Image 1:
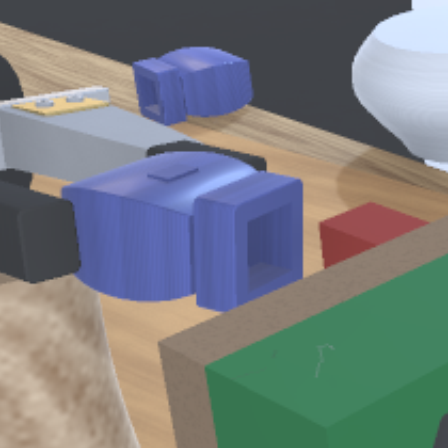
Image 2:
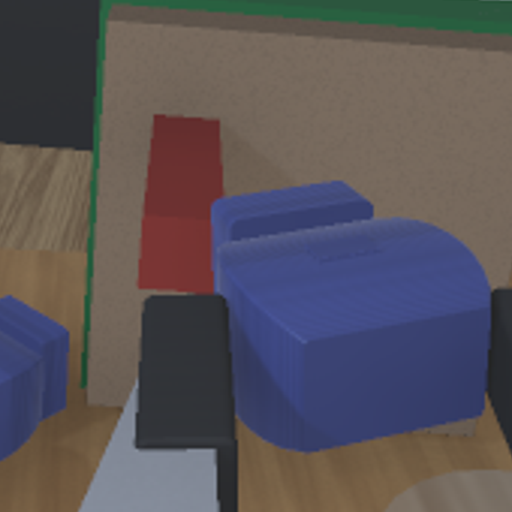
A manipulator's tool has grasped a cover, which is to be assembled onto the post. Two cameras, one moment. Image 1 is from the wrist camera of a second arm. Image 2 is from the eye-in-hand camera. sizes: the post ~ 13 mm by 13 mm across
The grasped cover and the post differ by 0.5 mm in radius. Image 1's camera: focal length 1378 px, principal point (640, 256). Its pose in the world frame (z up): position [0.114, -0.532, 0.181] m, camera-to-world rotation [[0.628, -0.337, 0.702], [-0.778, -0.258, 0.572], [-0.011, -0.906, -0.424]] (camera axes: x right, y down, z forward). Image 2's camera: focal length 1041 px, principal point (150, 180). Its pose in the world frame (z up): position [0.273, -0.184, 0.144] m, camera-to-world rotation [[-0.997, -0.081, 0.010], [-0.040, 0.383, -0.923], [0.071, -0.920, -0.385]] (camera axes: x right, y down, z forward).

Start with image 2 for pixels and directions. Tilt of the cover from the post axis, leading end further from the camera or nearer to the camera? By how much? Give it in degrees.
1° further
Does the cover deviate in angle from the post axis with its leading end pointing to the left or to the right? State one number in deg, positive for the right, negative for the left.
-18
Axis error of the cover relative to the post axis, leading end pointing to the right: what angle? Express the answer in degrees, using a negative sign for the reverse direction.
-18
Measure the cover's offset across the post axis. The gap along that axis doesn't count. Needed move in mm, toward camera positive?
-1.0 mm
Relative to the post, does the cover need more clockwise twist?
Yes.
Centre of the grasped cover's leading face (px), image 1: (270, 246)
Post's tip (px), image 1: (348, 242)
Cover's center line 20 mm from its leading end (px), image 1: (183, 226)
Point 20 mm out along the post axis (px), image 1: (284, 217)
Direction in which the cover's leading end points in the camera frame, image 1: [0.93, 0.20, -0.31]
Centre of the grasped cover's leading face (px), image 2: (280, 254)
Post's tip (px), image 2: (180, 255)
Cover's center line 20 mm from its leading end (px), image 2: (335, 313)
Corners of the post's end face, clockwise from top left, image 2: (142, 214), (225, 221), (217, 294), (137, 288)
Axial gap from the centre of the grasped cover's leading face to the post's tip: 0.0040 m
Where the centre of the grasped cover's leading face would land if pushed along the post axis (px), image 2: (278, 243)
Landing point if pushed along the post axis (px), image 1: (283, 252)
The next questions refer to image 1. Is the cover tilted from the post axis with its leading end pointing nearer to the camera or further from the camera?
Further
